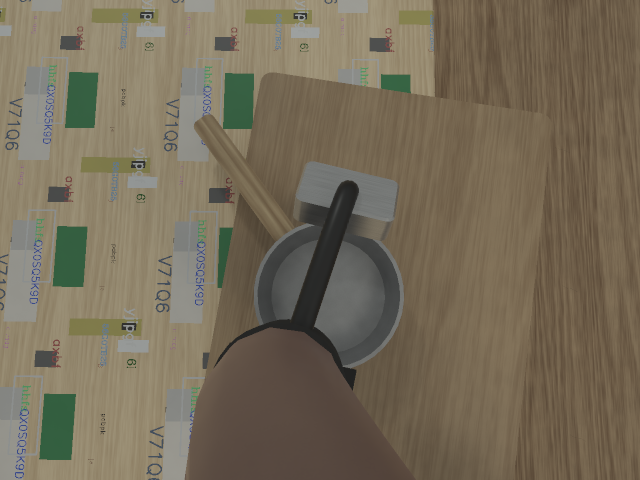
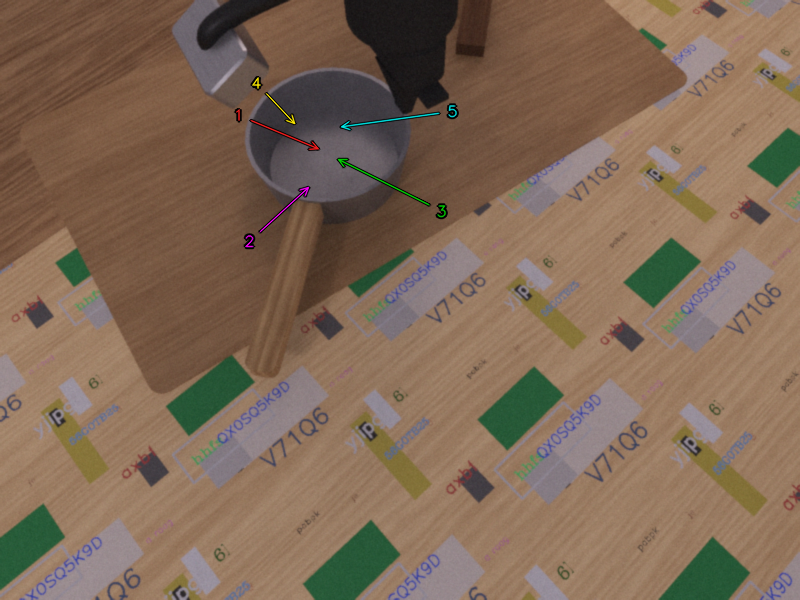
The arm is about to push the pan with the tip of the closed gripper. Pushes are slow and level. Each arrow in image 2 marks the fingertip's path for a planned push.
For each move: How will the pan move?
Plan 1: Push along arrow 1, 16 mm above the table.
It slides, and turns clockwise by about 15° (seen from above).
